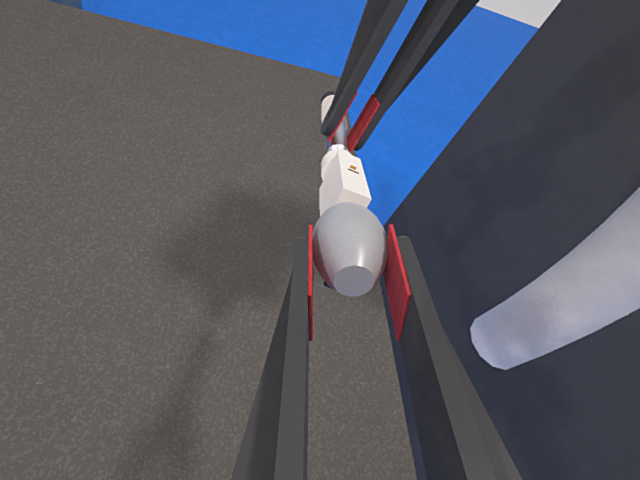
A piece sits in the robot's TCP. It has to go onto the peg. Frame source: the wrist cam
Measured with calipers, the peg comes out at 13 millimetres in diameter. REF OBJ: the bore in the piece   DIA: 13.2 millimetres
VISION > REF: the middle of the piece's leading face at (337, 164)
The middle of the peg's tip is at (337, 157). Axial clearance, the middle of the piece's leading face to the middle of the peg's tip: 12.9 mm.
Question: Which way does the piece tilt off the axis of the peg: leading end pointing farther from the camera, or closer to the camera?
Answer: farther

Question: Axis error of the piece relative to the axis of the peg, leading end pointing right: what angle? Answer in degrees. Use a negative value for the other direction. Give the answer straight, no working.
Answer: -1

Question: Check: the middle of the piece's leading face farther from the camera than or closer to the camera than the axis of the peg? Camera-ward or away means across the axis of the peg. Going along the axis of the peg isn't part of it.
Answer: closer

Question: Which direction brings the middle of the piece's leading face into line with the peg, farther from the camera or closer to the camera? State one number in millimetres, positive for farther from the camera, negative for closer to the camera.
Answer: 2.3
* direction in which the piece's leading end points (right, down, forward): [0.01, -0.55, 0.84]
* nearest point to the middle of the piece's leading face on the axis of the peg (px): (339, 168)
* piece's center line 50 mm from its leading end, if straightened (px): (343, 224)
